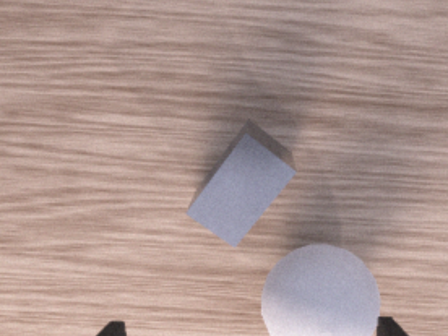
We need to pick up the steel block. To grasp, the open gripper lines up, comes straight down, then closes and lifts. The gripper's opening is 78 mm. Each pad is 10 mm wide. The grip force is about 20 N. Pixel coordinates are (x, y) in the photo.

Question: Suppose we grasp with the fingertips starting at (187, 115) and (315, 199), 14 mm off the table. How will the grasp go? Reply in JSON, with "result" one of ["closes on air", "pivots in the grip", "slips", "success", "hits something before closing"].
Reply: {"result": "success"}
